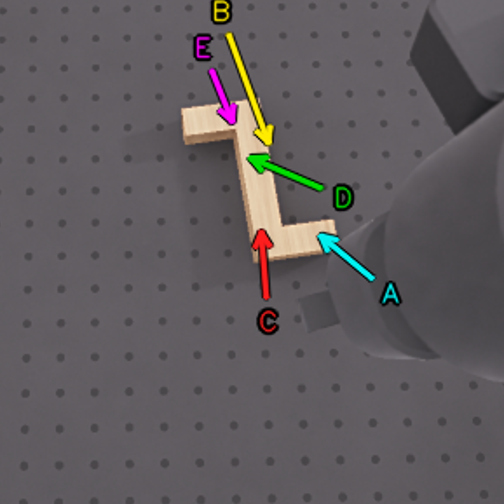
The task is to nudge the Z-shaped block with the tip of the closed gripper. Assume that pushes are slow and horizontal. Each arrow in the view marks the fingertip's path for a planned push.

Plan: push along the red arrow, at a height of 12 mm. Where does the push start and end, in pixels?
From [266, 297] to [261, 232]

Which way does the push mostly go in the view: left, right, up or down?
up

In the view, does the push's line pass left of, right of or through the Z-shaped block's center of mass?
Through it

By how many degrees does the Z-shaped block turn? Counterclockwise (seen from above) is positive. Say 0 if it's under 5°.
0
